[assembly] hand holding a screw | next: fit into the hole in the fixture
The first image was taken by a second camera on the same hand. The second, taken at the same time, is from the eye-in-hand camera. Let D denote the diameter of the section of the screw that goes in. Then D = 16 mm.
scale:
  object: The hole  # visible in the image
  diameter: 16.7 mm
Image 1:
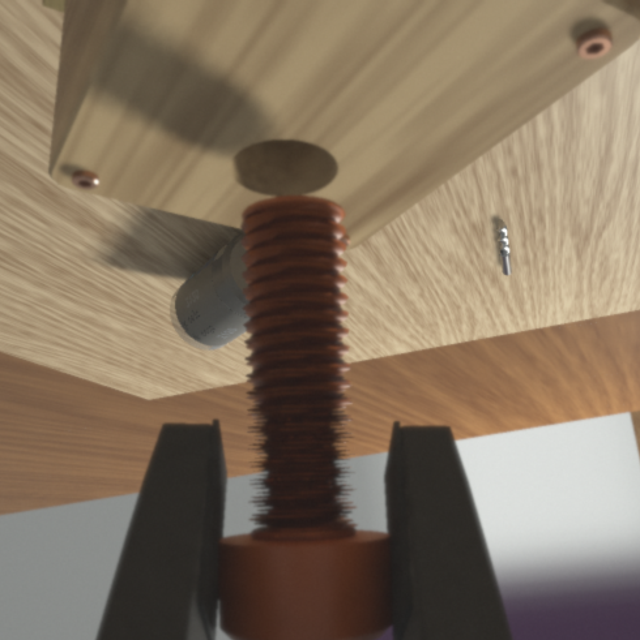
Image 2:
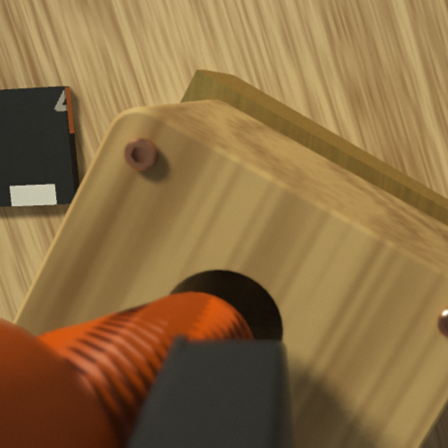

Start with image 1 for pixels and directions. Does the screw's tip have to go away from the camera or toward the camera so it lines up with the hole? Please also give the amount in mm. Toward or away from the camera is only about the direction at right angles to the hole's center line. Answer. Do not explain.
away, 0.6 mm
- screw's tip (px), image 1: (292, 211)
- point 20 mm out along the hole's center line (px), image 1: (283, 289)
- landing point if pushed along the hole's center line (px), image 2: (211, 333)
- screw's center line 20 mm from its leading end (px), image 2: (126, 392)
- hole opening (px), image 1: (284, 169)
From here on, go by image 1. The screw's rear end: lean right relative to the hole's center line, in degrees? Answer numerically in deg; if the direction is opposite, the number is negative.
2.0
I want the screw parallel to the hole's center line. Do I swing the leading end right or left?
right
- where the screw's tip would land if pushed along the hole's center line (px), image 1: (292, 167)
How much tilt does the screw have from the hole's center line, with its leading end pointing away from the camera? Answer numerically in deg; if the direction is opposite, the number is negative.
-10.2
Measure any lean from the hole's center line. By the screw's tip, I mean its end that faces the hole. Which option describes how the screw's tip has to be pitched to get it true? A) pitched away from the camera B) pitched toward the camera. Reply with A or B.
A
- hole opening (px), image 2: (221, 329)
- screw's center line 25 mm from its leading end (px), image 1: (298, 375)
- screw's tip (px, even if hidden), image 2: (194, 353)
